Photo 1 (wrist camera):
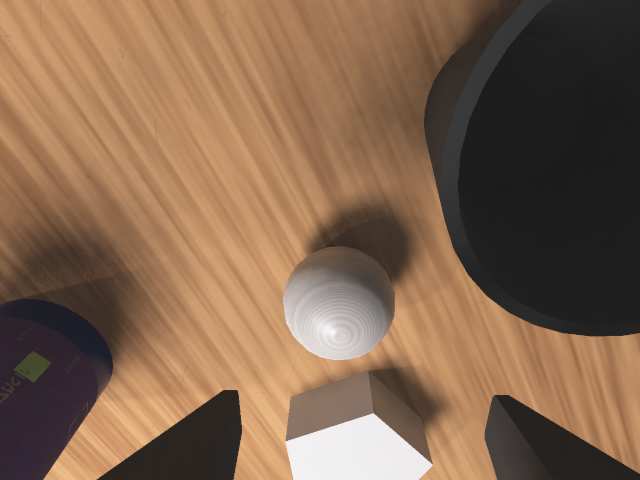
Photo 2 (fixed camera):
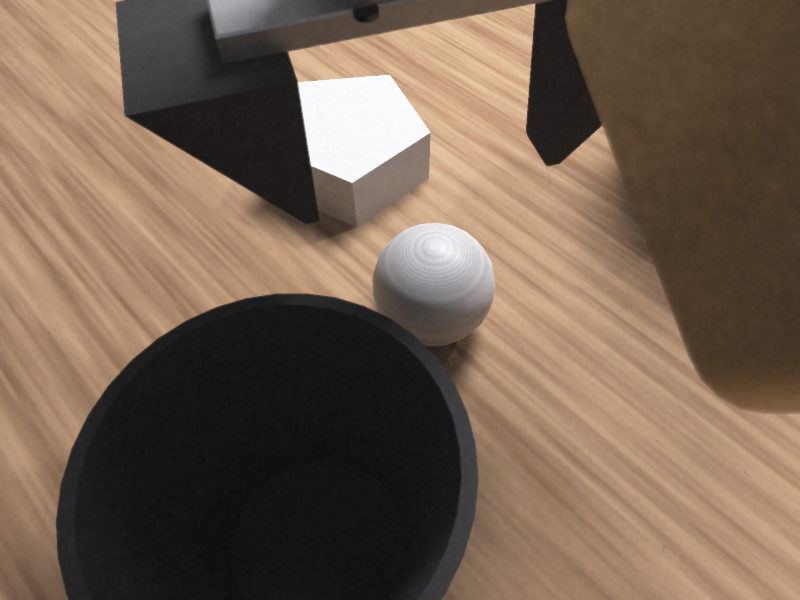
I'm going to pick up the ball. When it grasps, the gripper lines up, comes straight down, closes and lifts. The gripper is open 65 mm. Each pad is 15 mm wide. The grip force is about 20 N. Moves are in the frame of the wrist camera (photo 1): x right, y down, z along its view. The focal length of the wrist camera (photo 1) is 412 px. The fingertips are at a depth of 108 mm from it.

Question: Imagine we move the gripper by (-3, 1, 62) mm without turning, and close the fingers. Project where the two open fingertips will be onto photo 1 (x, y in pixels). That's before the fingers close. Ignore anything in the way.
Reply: (261, 349) and (418, 352)

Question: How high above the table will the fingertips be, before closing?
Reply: 27 mm

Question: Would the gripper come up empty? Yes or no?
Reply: Yes
